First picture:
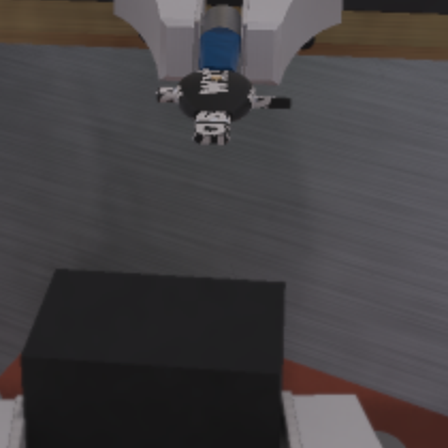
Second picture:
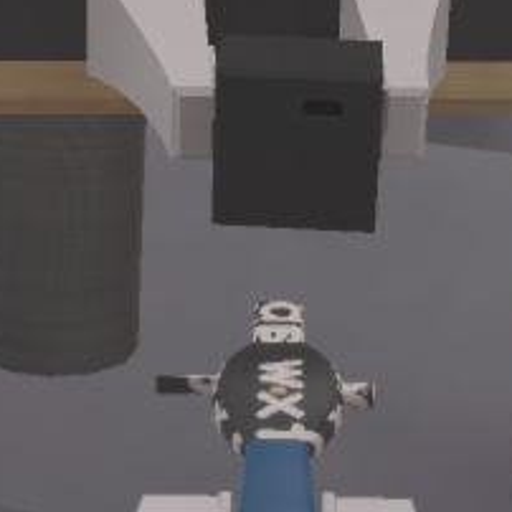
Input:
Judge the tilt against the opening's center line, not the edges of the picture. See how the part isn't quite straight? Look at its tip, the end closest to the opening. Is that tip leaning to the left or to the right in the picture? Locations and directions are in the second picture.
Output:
Left

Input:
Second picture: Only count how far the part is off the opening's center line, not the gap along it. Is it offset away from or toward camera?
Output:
Away

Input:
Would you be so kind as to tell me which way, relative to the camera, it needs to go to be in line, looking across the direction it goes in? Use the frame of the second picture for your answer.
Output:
Toward the camera

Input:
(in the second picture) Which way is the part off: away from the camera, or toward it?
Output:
away

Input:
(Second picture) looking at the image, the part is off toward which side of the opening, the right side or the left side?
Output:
the left side

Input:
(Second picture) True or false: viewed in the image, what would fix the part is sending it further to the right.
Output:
True
